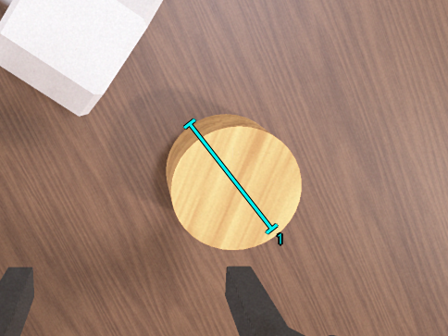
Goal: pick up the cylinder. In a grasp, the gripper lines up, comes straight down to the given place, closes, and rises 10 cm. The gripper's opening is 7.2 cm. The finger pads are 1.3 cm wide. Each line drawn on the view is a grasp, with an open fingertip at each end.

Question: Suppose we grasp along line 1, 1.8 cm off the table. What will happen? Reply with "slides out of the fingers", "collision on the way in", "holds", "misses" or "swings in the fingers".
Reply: holds
